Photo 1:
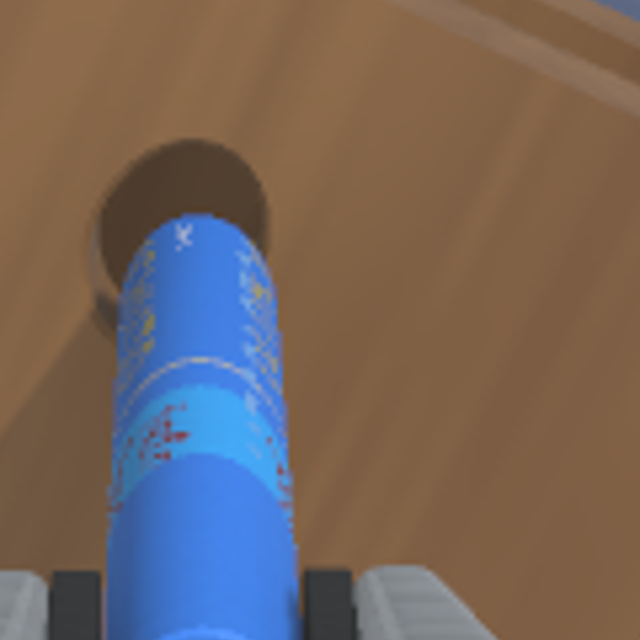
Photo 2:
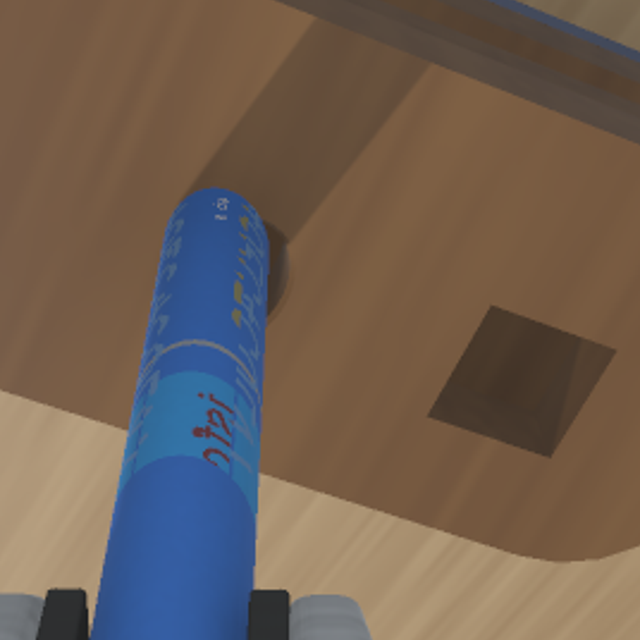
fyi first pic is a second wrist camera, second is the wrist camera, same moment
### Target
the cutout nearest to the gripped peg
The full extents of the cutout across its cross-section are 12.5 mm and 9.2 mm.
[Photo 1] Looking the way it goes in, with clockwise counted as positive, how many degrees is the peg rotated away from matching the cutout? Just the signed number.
-25
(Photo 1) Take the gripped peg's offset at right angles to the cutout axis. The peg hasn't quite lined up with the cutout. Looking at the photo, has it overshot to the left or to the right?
It has overshot to the right.
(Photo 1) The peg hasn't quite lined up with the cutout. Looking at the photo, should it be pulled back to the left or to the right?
It should be pulled back to the left.
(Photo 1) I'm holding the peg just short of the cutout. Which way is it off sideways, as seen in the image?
Right.
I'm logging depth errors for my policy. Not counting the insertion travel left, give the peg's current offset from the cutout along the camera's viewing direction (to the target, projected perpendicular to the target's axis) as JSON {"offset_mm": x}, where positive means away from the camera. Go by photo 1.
{"offset_mm": 3.3}
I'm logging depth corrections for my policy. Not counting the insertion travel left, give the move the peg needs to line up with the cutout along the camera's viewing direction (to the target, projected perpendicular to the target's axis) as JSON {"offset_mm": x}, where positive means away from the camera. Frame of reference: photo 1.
{"offset_mm": -3.3}
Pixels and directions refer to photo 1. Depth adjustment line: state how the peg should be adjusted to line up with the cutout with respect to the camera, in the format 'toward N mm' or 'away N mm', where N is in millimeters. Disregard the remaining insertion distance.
toward 3.3 mm
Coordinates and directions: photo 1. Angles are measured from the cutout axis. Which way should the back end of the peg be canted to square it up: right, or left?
It should be canted left.
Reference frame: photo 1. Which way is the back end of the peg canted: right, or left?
It's canted right.
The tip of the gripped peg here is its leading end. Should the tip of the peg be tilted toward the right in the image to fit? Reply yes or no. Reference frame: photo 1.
yes
